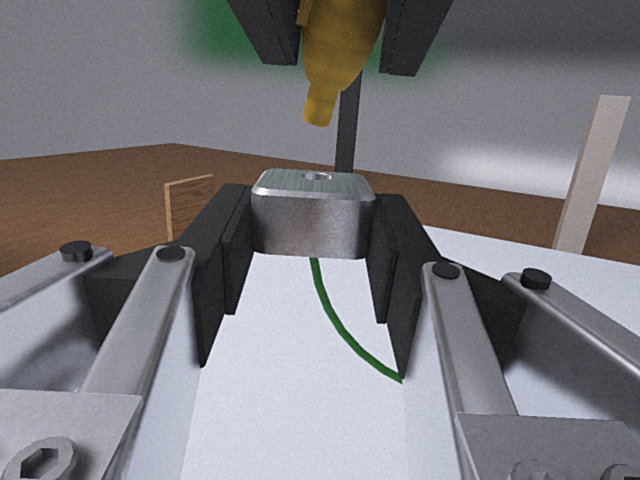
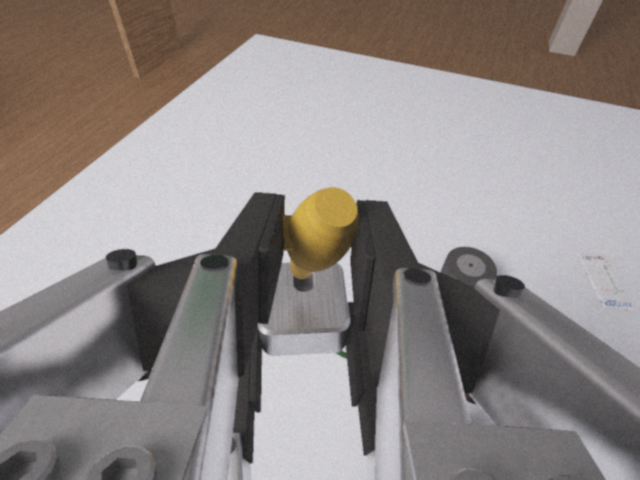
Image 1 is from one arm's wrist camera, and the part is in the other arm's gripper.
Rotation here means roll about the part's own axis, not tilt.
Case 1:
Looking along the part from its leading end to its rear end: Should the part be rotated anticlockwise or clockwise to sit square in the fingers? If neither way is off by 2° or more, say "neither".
Anticlockwise
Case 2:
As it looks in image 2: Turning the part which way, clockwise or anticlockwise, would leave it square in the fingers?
Clockwise
